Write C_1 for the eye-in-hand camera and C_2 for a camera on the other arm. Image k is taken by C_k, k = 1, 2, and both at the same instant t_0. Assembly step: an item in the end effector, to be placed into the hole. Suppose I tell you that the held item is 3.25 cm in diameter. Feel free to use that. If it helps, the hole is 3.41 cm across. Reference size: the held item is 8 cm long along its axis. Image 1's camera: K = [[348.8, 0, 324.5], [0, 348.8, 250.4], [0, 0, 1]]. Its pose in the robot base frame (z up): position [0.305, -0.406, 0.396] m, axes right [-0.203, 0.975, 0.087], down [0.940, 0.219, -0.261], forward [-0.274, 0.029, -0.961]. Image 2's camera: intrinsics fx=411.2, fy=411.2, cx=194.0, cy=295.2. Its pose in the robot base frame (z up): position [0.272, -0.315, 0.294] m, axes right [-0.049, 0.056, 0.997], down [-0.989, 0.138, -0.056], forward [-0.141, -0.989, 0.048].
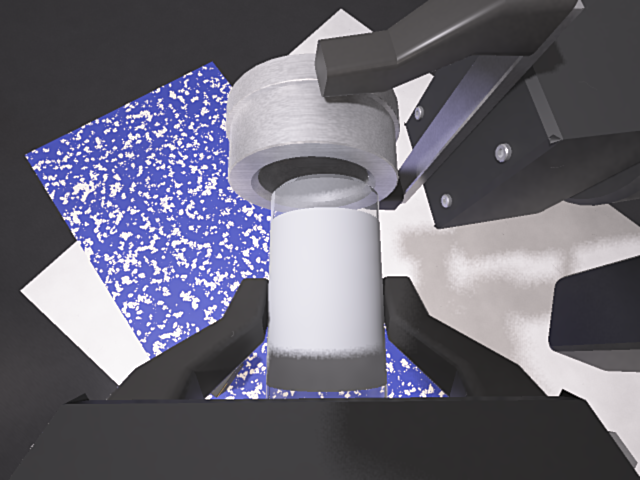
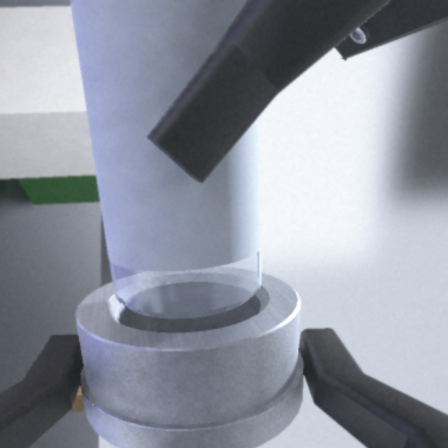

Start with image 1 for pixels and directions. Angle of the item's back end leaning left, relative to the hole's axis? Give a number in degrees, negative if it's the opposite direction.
0
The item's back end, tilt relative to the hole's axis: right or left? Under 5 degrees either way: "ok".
ok
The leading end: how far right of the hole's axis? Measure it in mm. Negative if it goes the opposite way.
3.4
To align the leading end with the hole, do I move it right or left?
left
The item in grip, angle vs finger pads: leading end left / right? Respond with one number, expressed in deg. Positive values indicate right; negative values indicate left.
0
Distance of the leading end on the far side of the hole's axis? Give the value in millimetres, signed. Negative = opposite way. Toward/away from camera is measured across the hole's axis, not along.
0.1
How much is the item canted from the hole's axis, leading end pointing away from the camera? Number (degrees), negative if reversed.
-1
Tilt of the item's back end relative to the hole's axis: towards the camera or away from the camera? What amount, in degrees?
1 degree away
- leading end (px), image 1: (324, 194)
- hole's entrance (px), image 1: (313, 187)
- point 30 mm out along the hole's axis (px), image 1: (314, 283)
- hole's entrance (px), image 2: (187, 297)
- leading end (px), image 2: (188, 292)
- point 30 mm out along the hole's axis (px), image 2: (178, 163)
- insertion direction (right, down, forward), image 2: [0.06, 0.93, 0.35]
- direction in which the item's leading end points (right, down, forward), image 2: [0.07, 0.93, 0.35]
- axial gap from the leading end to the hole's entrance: 2.3 mm
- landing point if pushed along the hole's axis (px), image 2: (189, 302)
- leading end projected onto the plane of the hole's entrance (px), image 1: (324, 187)
